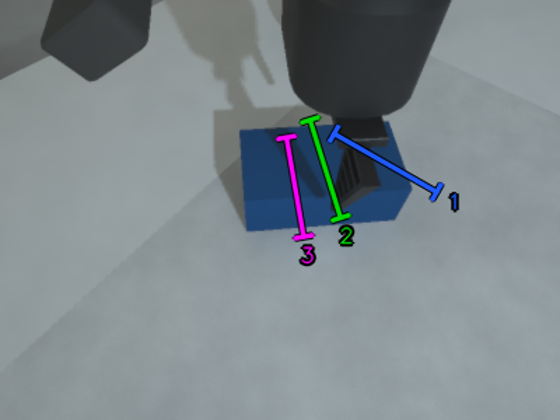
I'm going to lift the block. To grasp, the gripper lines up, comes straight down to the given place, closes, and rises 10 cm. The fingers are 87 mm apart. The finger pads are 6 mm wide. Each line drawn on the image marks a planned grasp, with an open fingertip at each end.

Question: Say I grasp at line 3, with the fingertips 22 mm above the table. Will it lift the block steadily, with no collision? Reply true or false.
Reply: true
